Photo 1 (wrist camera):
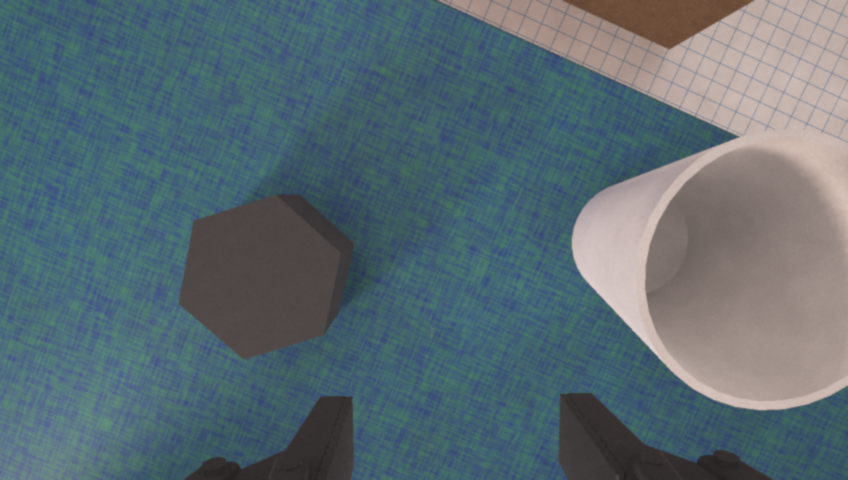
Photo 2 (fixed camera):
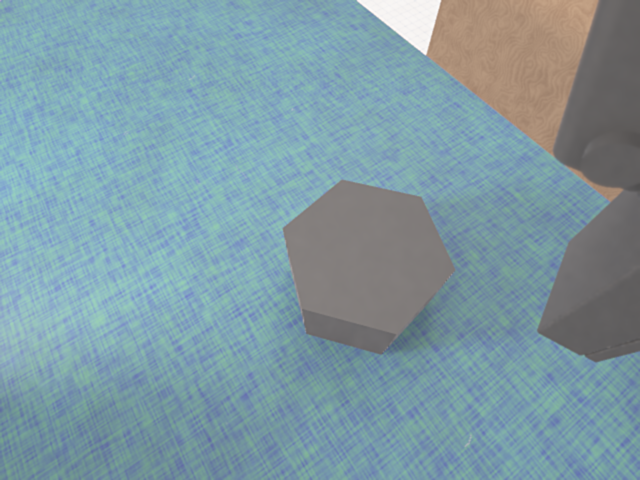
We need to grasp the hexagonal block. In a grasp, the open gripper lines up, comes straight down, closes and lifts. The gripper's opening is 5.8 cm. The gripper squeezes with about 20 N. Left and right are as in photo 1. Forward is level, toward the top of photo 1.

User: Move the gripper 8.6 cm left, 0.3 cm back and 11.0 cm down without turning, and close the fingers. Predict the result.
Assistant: A finger hits the hexagonal block on the way in.

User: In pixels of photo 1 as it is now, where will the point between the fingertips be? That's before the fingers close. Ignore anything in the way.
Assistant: (272, 328)

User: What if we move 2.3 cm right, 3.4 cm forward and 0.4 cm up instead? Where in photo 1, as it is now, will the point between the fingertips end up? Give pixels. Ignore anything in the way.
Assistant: (545, 316)

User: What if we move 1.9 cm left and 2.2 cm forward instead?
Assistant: (388, 355)

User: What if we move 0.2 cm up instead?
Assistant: (456, 432)

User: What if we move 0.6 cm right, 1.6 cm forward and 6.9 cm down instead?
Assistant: (458, 312)

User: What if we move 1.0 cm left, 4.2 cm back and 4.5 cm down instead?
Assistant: (421, 474)

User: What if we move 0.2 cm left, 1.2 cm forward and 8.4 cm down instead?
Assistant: (438, 312)
